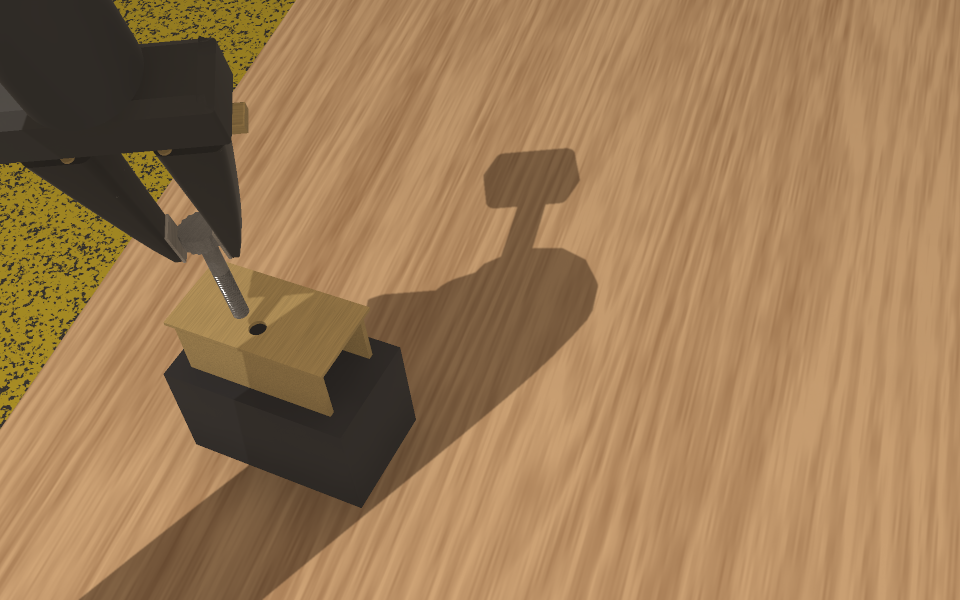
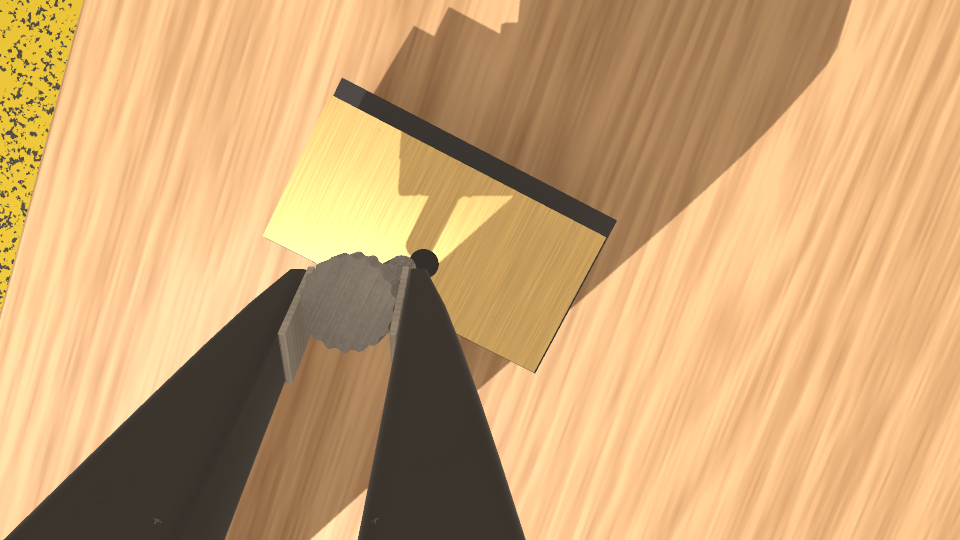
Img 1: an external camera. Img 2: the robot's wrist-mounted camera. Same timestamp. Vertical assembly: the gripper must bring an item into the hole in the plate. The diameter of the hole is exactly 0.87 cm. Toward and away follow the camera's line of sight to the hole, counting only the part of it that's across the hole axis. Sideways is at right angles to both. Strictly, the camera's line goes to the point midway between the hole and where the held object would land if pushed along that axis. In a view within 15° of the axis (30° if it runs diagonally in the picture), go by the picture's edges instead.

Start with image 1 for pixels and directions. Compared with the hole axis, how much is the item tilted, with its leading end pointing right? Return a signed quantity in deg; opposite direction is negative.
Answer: 5

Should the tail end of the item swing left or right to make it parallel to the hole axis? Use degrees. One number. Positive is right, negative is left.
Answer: 5
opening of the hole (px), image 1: (257,328)
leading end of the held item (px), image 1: (241,312)
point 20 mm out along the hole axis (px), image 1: (247,299)
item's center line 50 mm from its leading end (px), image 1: (203,237)
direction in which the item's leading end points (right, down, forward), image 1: [0.17, 0.65, 0.74]
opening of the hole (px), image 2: (423,264)
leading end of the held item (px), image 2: (402,269)
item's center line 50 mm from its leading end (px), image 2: (355,299)
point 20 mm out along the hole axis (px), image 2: (417,272)
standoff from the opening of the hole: 11.5 mm
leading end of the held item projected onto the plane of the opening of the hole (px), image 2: (406,264)
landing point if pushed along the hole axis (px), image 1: (247,329)

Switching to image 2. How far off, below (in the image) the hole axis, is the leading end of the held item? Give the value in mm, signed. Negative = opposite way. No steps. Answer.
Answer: 0.2
